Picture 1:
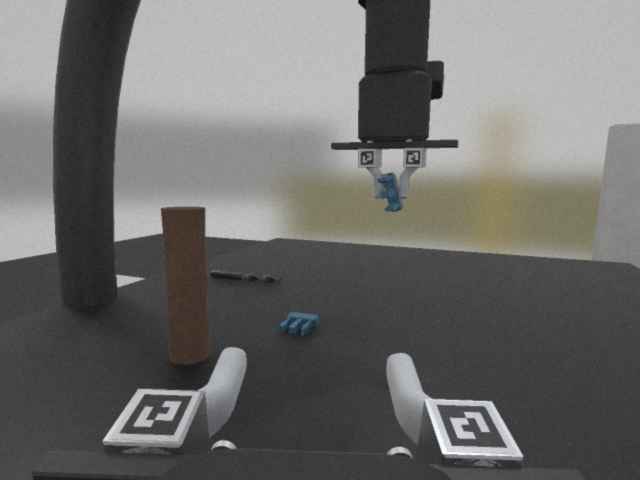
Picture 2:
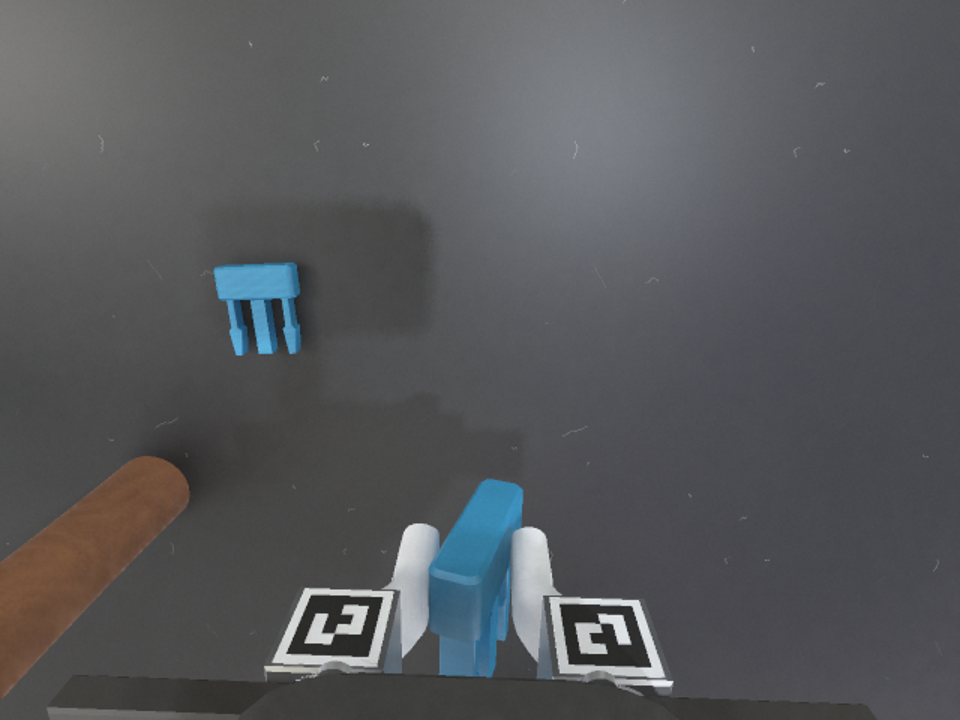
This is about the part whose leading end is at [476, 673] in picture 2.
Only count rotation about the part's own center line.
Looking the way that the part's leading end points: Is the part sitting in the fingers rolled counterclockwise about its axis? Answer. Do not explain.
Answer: no
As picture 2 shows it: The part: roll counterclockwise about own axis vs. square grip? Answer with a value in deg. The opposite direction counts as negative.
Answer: -17
